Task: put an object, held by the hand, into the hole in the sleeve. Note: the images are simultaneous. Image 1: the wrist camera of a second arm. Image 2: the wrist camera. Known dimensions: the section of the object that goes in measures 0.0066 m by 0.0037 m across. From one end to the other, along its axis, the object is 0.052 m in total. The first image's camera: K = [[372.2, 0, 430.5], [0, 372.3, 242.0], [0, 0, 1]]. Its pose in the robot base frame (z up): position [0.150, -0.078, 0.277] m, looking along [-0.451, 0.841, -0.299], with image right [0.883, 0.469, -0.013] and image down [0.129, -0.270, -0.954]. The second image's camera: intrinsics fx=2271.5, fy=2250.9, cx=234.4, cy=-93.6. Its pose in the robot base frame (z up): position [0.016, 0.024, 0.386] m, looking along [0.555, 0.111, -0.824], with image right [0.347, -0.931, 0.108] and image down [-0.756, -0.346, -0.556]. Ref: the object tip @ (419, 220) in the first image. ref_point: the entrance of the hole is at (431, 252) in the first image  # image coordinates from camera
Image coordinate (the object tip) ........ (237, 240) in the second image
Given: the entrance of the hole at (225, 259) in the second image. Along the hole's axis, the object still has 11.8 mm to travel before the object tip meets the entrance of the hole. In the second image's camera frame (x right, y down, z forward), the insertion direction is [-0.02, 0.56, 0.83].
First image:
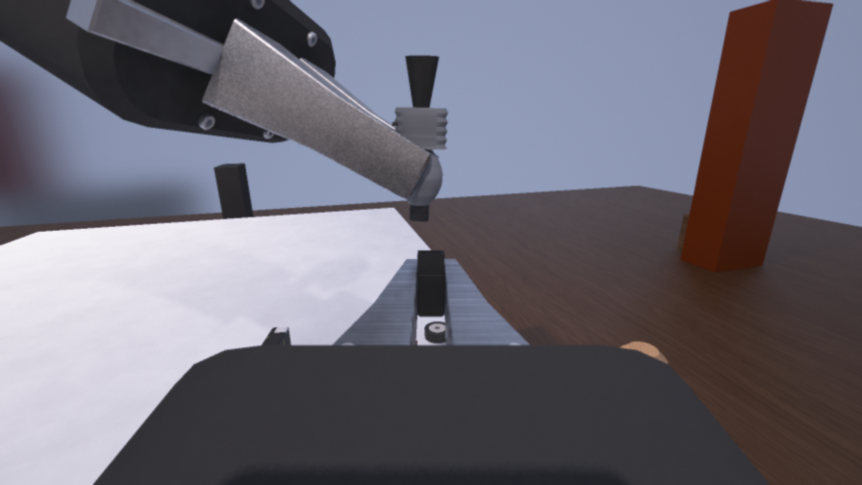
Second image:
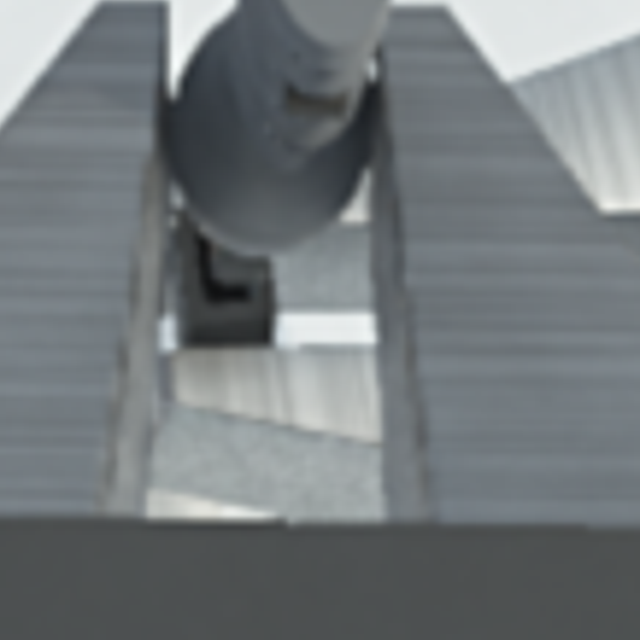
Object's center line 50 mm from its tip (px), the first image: (421, 65)
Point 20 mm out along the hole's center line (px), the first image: (431, 197)
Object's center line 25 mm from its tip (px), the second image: (295, 45)
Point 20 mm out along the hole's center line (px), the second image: (229, 132)
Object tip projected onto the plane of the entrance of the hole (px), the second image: (234, 311)
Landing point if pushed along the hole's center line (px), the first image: (419, 252)
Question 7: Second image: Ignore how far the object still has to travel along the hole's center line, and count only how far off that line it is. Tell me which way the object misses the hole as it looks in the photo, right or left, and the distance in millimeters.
Right, 0.8 millimeters
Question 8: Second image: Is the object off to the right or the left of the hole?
It's off to the right.
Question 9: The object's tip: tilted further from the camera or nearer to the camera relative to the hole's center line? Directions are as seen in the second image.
Nearer
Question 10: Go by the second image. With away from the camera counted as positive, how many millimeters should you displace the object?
4.1 mm
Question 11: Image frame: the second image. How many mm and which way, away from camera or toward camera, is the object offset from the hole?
4.1 mm toward the camera.
